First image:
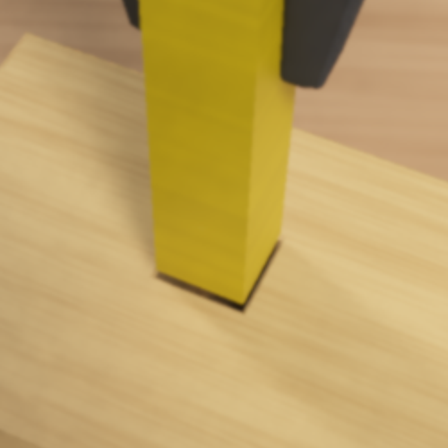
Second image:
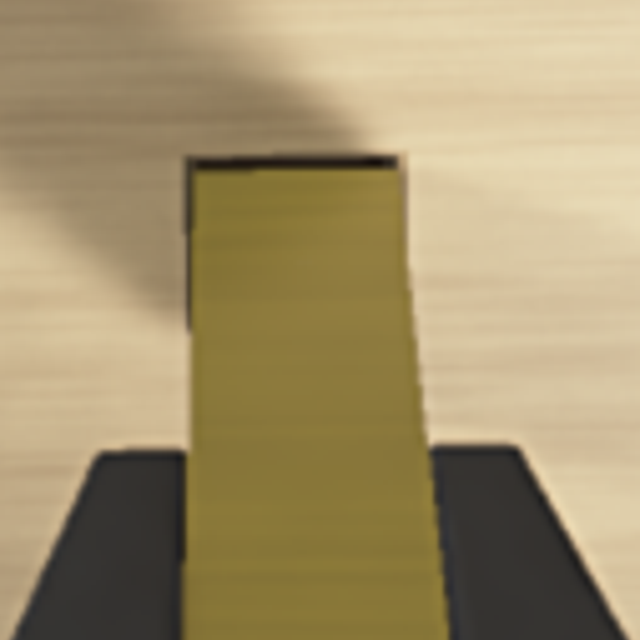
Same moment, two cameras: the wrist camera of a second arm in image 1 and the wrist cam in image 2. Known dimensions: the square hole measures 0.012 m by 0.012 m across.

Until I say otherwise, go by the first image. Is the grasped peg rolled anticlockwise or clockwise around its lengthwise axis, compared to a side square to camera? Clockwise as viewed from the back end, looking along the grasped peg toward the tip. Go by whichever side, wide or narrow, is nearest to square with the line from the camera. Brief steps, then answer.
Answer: Across its tip, its midline runs from [176, 234] to [262, 267]
Square to the camera, that would run from [172, 249] to [266, 252]
So it's rolled about 24° clockwise
=> Clockwise
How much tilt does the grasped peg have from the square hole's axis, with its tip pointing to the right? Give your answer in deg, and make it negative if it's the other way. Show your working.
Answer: Tip at [219, 251]
30 mm back along its center line: [223, 81]
If it were straight, that would be at [224, 81]
The difference has a component of 1.1 px to the left
At about 9.79 px/mm, that's 1.1 / 9.79 = 0.1 mm
Its back end leans asin(0.1 / 30) = 0° that way
=> 0
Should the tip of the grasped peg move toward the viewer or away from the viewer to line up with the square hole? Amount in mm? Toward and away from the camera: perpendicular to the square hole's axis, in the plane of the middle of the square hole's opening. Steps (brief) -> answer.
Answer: The first image: tip at [219, 251], square hole at [218, 256]
The second image: tip at [297, 262], square hole at [296, 254]
Let g be the gap along the axis, d the offset away from the first image's camera, and s the offset to the right in the first image
s ≈ 0.0 mm
In the first image it looks 0.7 mm out along the axis: 0.57 g + 0.82 d = 0.7
In the second image it looks 0.5 mm out along the axis: 0.43 g - 0.84 d - 0.33 s = 0.5
Solving: g = 1.2 mm, d = 0.0 mm
=> 0.0 mm
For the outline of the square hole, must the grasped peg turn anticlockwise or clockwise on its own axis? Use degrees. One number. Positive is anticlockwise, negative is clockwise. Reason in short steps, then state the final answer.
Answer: Across its tip, its midline runs from [176, 234] to [262, 267]
Matched to the square hole, that would run from [176, 234] to [262, 267]
So it's rolled about 0°
=> 0
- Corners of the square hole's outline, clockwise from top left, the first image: [196, 206], [281, 238], [242, 310], [154, 275]
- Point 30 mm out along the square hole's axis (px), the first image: [223, 90]
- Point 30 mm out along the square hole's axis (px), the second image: [308, 503]
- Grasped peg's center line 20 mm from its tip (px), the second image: [303, 422]
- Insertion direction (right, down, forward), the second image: [0.02, -0.44, 0.90]
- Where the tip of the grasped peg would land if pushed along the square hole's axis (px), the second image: [296, 253]
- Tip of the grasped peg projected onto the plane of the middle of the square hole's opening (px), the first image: [218, 256]
